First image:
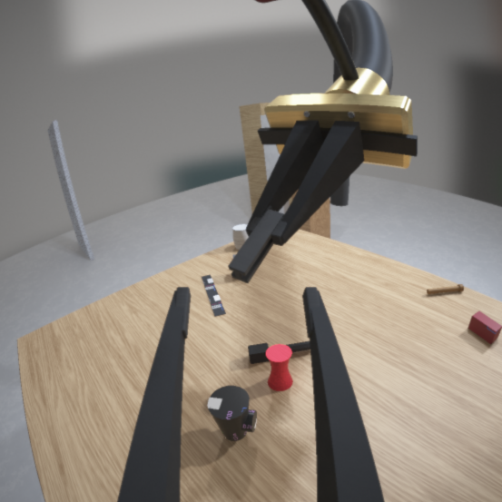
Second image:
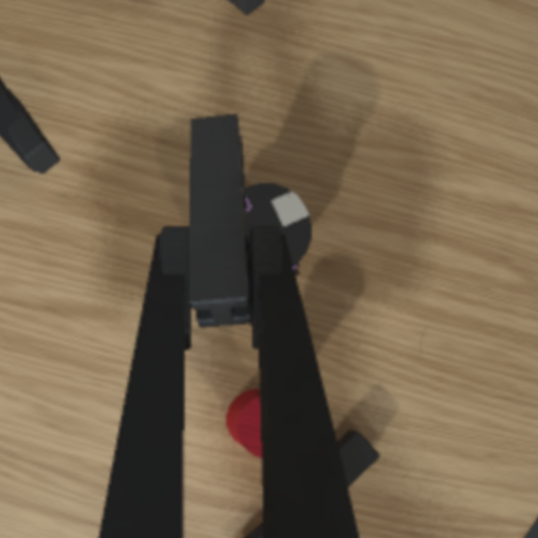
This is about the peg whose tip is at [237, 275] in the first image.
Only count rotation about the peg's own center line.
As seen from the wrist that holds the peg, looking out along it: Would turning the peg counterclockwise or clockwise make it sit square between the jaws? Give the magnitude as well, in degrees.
clockwise, 10°
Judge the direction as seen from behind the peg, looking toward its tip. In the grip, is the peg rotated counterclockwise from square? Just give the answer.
yes
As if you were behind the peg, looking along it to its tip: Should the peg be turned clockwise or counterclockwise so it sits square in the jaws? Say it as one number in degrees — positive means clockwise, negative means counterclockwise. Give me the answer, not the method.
10
